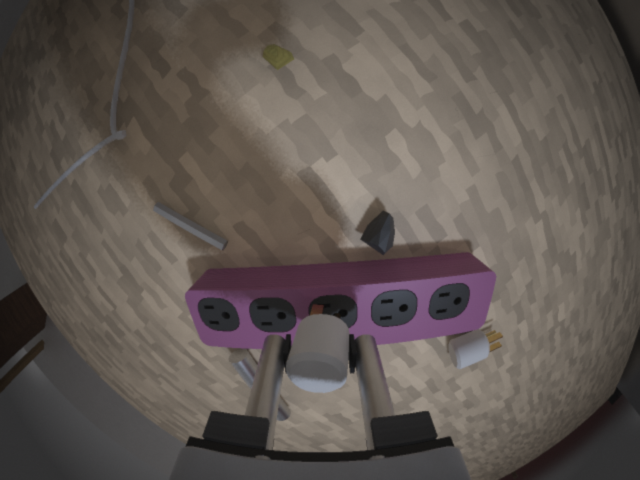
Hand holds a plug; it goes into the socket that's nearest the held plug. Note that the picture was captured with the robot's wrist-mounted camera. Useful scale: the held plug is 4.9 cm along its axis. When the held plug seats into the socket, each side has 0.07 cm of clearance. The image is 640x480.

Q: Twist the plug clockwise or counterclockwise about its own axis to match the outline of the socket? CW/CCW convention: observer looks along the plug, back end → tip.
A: Counterclockwise

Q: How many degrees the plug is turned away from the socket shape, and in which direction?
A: 5° clockwise

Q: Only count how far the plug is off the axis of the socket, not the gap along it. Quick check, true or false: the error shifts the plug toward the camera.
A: True

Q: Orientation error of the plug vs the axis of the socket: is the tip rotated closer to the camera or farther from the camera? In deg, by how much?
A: Closer, 1°

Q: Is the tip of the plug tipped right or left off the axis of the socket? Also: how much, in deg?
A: Right, 5°

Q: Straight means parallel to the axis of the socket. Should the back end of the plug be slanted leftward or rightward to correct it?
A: It should be slanted rightward.

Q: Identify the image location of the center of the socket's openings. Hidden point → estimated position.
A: (333,313)

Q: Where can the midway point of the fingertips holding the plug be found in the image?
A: (320,344)

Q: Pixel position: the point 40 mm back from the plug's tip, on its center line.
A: (318,363)

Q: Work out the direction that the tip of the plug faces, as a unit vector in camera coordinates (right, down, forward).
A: [0.13, -0.34, 0.93]

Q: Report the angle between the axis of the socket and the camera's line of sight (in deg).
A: 36°

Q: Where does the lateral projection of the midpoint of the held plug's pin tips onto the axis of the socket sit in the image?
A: (333,317)

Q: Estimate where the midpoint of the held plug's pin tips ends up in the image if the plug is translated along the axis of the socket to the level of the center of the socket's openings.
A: (327,310)
